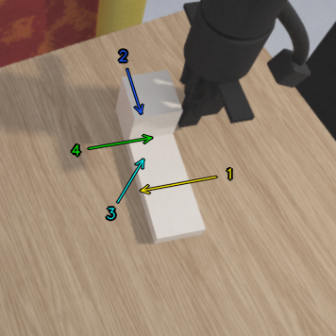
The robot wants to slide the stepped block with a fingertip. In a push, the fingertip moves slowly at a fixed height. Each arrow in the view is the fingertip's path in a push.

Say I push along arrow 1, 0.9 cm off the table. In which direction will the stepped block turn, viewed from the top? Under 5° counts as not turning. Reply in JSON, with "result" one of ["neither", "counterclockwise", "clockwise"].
{"result": "clockwise"}
